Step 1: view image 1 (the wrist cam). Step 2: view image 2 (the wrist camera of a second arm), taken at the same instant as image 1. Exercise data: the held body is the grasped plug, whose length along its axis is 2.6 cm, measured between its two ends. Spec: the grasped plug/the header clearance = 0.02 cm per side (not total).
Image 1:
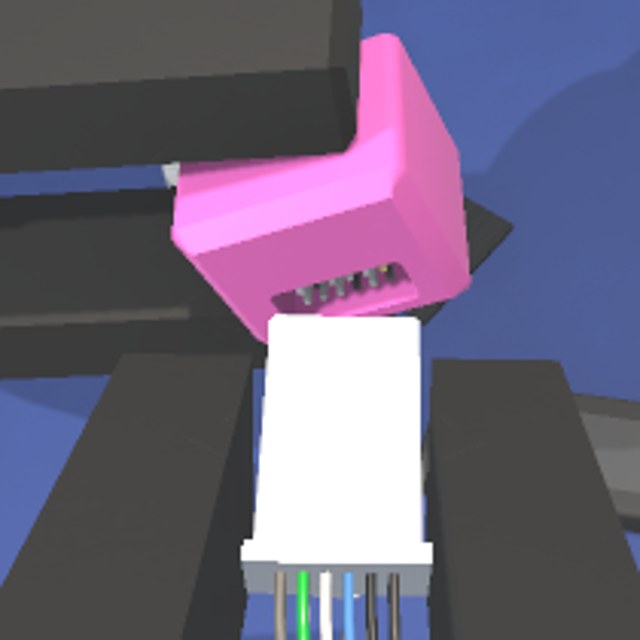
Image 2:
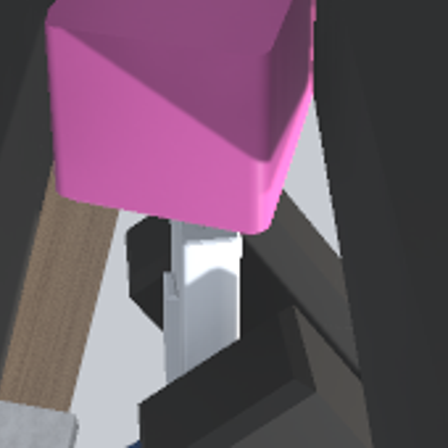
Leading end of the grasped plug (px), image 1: x=345, y=333
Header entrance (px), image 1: x=345, y=297
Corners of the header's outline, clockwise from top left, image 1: x=267, y=297, x=398, y=260, x=422, y=296, x=294, y=330
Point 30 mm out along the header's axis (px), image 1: x=347, y=551
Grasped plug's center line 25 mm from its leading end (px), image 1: x=337, y=563
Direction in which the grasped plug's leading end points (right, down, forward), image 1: [0.00, -0.78, 0.62]
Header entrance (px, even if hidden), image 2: x=161, y=141
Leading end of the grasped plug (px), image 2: x=203, y=196
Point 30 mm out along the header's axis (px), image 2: x=168, y=345
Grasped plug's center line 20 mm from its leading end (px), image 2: x=203, y=335
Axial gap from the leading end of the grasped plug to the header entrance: 8 mm
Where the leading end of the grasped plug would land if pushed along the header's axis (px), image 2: x=202, y=137
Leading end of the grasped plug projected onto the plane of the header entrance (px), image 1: x=344, y=270
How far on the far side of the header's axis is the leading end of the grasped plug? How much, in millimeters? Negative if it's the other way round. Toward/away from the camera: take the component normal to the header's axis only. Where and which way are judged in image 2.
0
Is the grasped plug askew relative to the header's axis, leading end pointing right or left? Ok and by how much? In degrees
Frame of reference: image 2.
Right, 1°
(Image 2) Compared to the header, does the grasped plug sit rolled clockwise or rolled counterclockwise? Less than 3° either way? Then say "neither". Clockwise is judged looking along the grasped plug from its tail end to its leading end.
Clockwise
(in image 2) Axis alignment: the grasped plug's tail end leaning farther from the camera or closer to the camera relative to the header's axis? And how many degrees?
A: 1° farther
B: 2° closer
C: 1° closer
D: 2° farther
B
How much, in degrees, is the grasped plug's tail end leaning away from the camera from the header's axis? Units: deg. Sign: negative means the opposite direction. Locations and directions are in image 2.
-2
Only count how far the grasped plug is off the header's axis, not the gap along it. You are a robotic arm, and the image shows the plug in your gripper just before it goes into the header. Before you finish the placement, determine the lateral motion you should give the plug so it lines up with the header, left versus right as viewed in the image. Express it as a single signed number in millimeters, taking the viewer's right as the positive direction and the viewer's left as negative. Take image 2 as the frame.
-5 mm
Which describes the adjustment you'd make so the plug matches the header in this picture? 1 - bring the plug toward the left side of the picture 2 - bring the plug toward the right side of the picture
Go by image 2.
1
